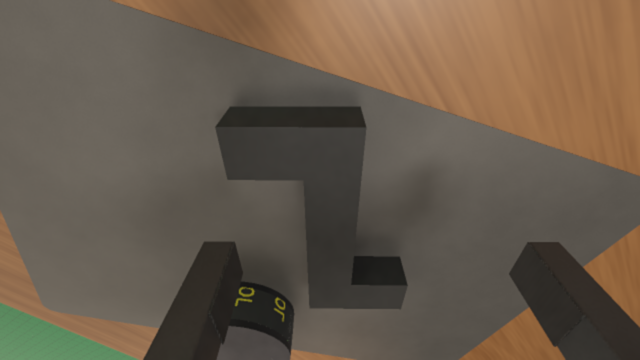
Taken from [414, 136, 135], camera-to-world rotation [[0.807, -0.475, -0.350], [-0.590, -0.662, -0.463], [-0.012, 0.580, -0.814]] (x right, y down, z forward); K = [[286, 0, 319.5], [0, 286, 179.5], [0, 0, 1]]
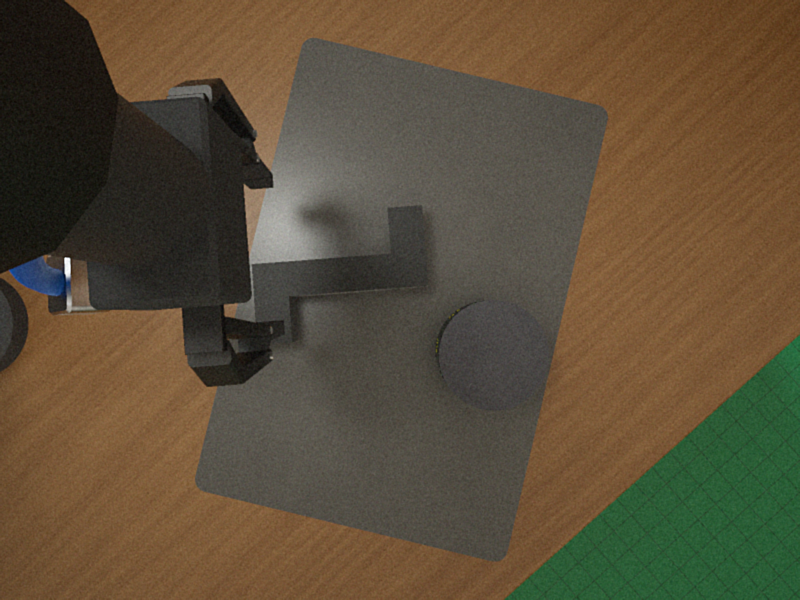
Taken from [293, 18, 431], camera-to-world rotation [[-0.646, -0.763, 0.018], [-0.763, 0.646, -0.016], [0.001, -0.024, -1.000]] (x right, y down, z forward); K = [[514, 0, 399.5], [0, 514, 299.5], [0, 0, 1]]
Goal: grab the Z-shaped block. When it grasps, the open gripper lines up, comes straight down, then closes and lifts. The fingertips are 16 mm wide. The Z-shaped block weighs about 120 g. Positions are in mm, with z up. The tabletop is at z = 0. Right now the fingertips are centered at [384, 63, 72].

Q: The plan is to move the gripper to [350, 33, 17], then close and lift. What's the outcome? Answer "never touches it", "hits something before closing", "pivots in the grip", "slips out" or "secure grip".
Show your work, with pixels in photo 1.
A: Open fingertips: [257, 232] and [418, 232]
Their height above the table: 17 mm
Way in: clear.
The fingers overlap it by 6 mm from their tips.
Width at the pads: 27 mm
Once gripped, the pads press on it head-on.
Weight: about 120 g
Center of mass: [330, 225], 0 mm horizontally from the middle of where it's gripped
The pads can hold that.
Answer: secure grip

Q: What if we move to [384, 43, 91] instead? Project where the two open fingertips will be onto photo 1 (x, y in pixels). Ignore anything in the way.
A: [269, 339] and [568, 341]

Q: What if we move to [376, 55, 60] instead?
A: [246, 251] and [485, 252]

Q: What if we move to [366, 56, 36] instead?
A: [242, 218] and [440, 218]

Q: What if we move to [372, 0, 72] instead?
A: [320, 341] and [528, 343]

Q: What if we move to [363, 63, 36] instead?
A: [226, 212] and [426, 212]
